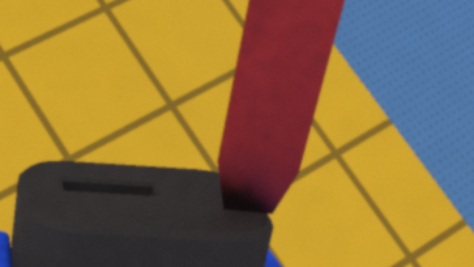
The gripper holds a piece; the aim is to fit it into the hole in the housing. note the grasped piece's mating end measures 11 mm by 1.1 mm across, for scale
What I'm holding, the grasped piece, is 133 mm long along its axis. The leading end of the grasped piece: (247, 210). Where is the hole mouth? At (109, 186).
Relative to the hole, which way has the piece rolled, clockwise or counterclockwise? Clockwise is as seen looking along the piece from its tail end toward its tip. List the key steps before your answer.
Across its tip, its midline runs from (223, 207) to (272, 212)
Matched to the hole, that would run from (224, 210) to (271, 210)
So it's rolled about 10° clockwise
So: clockwise
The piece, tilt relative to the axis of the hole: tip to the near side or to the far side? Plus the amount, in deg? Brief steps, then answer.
If it were straight, the piece would be seen about 66° from end-on
It's seen about 51° from end-on
Its tail end leans 66 - 51 = 15° to the near side, so its tip points to the far side
So: 15° to the far side
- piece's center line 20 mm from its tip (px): (274, 94)
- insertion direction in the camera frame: [-0.10, 0.92, 0.39]
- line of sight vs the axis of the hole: 66°
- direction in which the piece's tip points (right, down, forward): [-0.03, 0.79, 0.61]
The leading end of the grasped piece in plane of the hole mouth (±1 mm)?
yes
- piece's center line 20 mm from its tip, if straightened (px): (276, 77)
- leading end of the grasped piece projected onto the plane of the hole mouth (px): (247, 212)
